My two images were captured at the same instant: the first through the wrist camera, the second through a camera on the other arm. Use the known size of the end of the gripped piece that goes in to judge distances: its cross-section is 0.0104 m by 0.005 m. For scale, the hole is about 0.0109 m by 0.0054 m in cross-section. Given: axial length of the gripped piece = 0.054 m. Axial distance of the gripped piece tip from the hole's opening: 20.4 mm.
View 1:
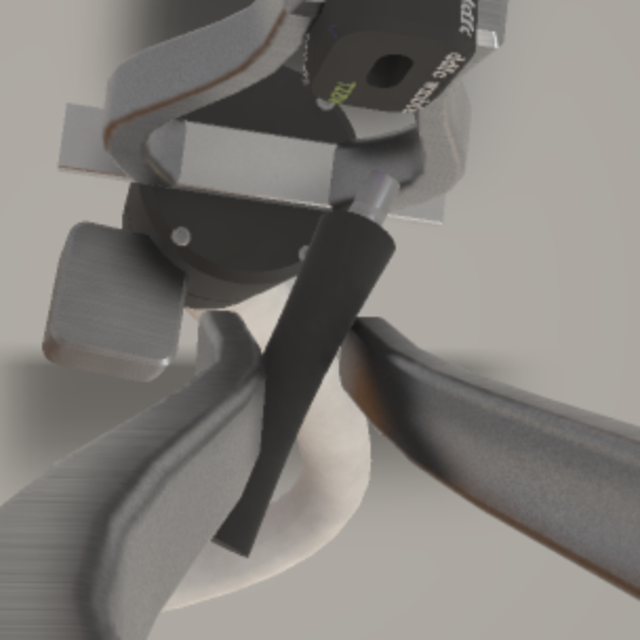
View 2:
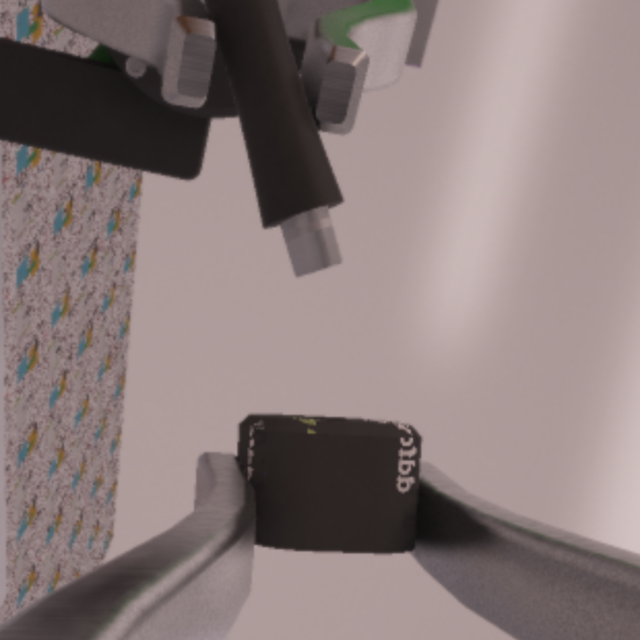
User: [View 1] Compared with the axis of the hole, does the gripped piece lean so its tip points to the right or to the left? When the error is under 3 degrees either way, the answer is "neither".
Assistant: Right
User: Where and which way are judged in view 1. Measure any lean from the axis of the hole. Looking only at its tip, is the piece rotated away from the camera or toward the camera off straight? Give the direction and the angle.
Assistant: Away from the camera, 4°
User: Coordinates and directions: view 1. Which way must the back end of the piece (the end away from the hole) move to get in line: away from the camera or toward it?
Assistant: Away from the camera
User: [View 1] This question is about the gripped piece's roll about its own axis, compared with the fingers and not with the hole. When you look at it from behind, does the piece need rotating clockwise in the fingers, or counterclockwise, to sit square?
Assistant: clockwise
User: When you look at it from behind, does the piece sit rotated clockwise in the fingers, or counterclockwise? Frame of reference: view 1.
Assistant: counterclockwise
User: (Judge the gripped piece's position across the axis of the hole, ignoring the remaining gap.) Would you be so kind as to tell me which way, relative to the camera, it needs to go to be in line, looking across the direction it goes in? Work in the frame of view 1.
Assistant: Away from the camera
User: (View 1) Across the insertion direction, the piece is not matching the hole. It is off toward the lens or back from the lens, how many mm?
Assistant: Toward the lens, 5 mm.
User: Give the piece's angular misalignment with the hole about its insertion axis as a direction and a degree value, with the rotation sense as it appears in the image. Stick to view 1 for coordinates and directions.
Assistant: anticlockwise 8 deg
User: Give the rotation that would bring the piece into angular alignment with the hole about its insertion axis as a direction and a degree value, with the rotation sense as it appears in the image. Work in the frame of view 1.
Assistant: clockwise 8 deg
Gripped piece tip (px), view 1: (380, 187)
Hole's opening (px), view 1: (388, 71)
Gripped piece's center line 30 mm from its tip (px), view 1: (288, 375)
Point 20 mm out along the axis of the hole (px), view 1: (380, 197)
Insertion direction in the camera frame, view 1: [0.11, -0.96, 0.24]
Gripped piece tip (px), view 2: (319, 270)
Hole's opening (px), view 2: (327, 418)
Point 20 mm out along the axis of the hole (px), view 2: (335, 270)
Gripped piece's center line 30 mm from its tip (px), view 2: (256, 54)
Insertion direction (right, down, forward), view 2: [-0.05, 1.00, 0.08]
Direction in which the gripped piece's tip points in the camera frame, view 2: [0.30, 0.94, 0.14]
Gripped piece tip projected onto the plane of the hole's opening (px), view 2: (310, 416)
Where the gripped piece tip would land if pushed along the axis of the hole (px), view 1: (389, 56)
